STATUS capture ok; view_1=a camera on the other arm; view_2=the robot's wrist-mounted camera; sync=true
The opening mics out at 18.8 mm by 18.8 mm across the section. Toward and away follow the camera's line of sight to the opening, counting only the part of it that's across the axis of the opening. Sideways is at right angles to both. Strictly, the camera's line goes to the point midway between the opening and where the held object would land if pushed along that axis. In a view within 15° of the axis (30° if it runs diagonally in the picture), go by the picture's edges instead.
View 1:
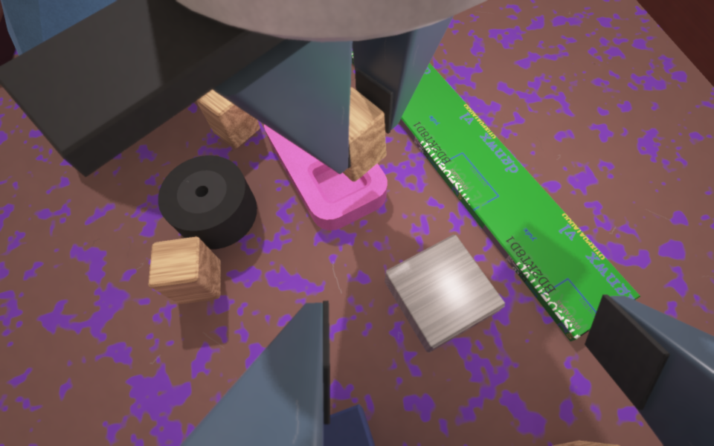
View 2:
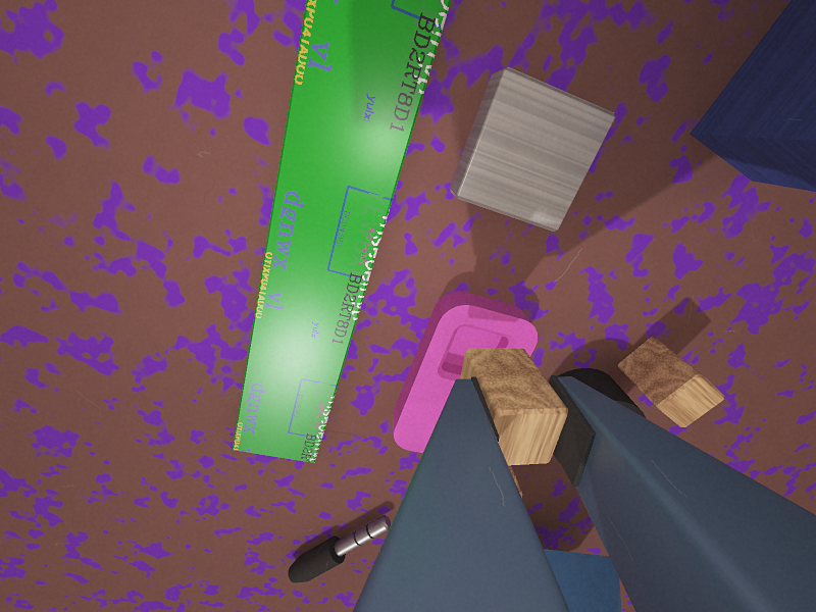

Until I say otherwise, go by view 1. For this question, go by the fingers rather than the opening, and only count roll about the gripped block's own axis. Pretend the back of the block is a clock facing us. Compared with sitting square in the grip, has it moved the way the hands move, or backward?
It has moved the way the hands move, 3.9°.
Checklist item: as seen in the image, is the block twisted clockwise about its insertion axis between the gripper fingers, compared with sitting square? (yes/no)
Yes
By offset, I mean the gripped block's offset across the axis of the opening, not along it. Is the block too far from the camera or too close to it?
Too close to the camera, by 5 mm.
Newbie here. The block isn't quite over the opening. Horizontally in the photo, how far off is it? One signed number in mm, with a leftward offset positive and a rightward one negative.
-7 mm
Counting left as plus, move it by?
7 mm
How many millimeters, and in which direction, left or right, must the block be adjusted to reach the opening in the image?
7 mm, left
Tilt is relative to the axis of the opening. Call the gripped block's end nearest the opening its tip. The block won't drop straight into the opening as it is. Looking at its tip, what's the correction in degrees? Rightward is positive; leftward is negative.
-4.1°
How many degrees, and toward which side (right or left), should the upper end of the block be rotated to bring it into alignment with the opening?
4.1° to the right
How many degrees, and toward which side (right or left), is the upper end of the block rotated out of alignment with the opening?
4.1° to the left
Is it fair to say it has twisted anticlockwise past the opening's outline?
Yes
